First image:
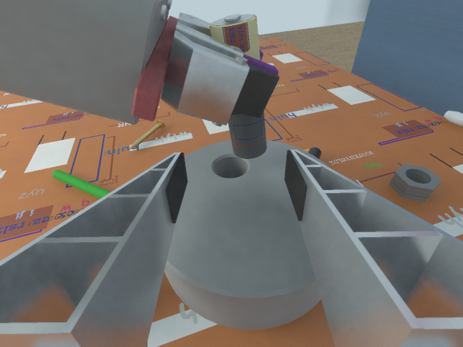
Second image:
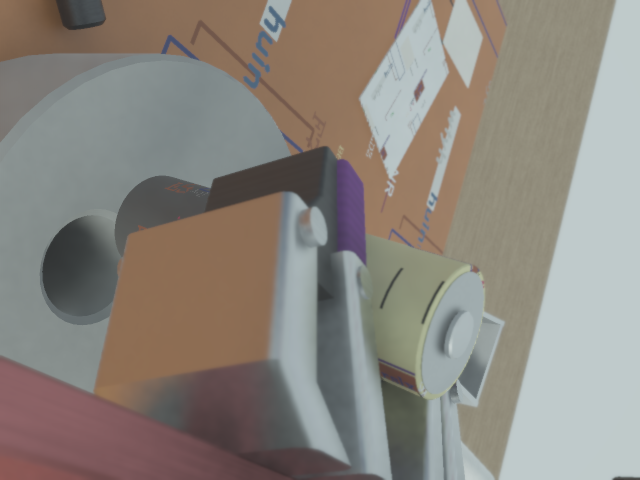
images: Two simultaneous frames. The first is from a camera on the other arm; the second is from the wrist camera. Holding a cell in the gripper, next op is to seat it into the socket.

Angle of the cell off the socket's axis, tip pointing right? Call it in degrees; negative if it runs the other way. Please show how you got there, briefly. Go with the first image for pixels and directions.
Tip at (249, 148)
50 mm back along its center line: (238, 66)
If it were straight, that would be at (249, 65)
The difference has a component of 11.0 px left
At about 2.04 px/mm, that's 11.0 / 2.04 = 5.4 mm
Its rear end leans asin(5.4 / 50) = 6° that way, so its tip points right
Answer: 6
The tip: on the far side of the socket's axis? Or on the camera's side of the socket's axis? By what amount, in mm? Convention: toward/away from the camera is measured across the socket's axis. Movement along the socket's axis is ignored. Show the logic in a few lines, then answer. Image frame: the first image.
The first image: tip at (249, 148), socket at (230, 165)
The second image: tip at (156, 224), socket at (93, 267)
Let g be the gap along the axis, d the offset away from the first image's camera, and s the offset to the right in the first image
s ≈ 12.5 mm
In the first image it looks 9.4 mm out along the axis: 0.78 g + 0.63 d - 0.03 s = 9.4
In the second image it looks 9.2 mm out along the axis: 0.63 g - 0.72 d + 0.28 s = 9.2
Solving: g = 11.1 mm, d = 1.8 mm
Answer: Far side, 1.8 mm
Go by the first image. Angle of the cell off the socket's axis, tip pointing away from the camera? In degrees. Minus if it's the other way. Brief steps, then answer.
If it were straight, the cell would be seen about 55° from end-on
It's seen about 54° from end-on
Its rear end leans 55 - 54 = 1° towards the camera, so its tip points away from the camera
Answer: 1
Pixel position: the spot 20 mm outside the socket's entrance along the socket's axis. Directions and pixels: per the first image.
(229, 139)
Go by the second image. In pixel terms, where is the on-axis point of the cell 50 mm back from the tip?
(346, 293)
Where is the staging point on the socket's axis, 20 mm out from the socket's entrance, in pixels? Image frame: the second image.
(158, 285)
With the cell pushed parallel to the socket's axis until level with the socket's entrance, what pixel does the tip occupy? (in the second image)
(121, 216)
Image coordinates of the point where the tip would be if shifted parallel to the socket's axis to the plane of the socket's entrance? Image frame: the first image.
(249, 162)
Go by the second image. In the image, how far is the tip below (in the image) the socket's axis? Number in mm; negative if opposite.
-12.1
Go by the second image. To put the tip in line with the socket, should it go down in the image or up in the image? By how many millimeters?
Down, 12.1 mm
